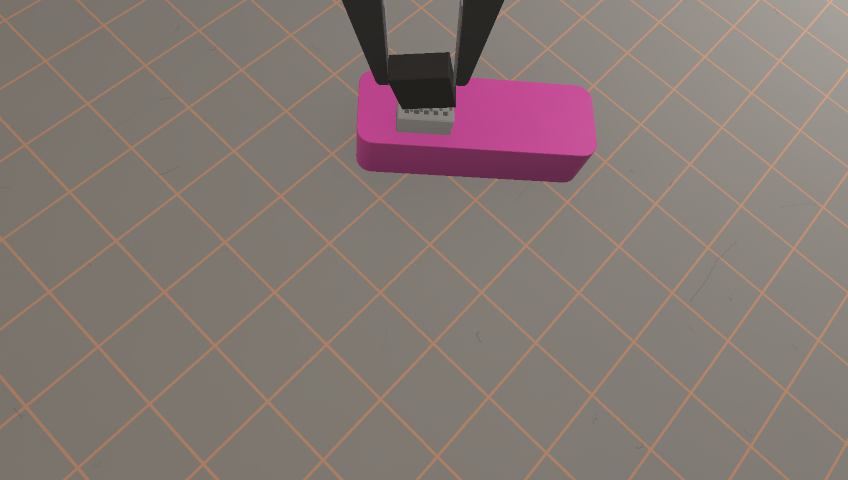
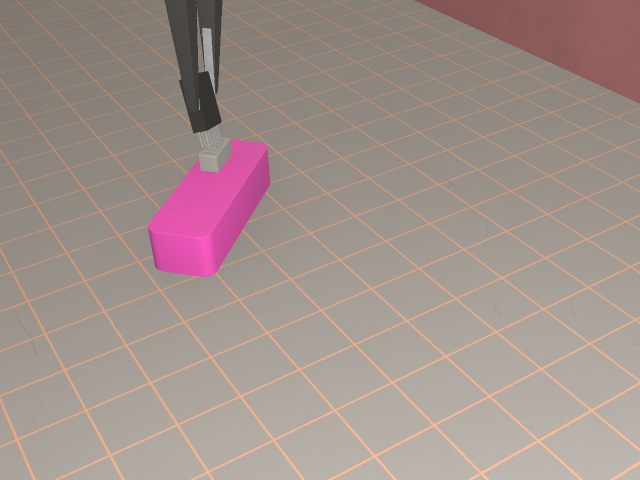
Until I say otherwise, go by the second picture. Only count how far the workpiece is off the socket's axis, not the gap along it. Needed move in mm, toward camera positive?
-1.3 mm
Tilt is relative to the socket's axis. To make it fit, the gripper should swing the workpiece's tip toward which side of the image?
Left
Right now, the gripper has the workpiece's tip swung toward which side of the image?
Right
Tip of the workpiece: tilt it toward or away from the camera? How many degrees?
Away, 19°
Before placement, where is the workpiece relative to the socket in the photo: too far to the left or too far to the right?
It's too far to the left.
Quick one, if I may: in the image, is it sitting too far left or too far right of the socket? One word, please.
left
